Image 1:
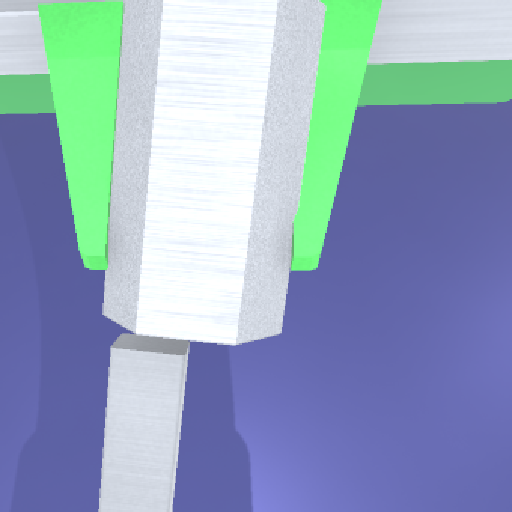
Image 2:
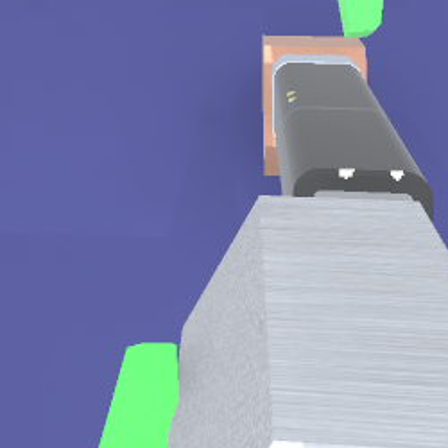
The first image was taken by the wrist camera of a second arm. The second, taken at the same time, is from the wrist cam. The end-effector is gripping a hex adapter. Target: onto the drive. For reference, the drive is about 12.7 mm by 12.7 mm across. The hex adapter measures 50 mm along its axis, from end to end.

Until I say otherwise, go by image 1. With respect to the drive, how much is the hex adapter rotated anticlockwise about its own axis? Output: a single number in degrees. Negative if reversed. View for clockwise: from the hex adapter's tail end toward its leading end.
0
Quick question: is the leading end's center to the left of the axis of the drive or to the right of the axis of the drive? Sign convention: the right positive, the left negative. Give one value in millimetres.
6.3
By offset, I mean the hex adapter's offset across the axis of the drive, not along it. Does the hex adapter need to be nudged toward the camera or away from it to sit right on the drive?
Away from it
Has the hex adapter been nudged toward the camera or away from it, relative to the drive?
Toward it
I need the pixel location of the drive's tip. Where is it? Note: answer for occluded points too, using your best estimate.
(152, 343)
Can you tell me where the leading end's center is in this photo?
(190, 324)
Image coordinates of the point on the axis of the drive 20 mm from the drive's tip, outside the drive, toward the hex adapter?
(162, 228)
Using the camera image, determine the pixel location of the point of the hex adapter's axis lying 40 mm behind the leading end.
(217, 68)
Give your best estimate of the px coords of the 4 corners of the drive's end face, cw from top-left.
(122, 333), (190, 340), (185, 356), (110, 347)
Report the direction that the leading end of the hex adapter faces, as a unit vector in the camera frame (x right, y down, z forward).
[-0.09, 0.97, 0.24]
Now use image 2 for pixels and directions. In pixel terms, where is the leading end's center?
(339, 335)
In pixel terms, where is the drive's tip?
(404, 363)
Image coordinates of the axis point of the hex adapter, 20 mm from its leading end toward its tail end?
(361, 435)
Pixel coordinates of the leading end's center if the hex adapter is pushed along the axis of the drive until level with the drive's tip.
(335, 316)
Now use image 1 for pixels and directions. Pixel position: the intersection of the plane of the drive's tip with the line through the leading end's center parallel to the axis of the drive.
(187, 353)
